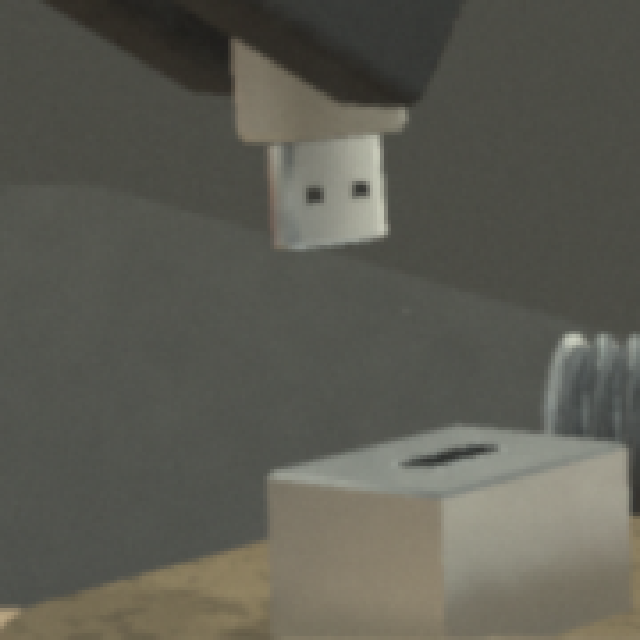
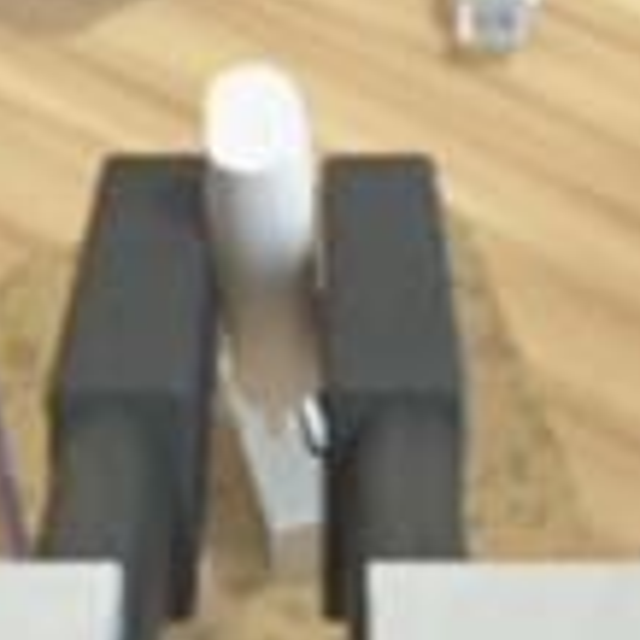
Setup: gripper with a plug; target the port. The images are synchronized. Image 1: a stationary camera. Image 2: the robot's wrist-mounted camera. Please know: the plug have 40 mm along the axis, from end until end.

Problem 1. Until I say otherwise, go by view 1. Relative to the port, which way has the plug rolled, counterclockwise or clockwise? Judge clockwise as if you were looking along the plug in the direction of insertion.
clockwise
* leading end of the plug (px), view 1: (330, 243)
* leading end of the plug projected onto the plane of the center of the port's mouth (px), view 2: (283, 485)

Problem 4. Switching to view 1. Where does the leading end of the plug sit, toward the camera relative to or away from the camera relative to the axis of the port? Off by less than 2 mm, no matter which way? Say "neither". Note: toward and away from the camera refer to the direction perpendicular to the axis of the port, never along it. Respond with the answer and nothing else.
neither
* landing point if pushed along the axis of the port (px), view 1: (336, 464)
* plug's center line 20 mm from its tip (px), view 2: (267, 271)
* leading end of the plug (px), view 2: (281, 401)
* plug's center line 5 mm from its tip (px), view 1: (325, 166)
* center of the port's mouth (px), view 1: (449, 456)
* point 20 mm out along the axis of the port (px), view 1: (441, 150)
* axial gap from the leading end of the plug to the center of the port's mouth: 1.4 cm
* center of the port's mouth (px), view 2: (316, 422)

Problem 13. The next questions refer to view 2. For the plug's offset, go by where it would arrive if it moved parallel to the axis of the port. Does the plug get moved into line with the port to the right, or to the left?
right

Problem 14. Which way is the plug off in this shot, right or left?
It's off to the left.
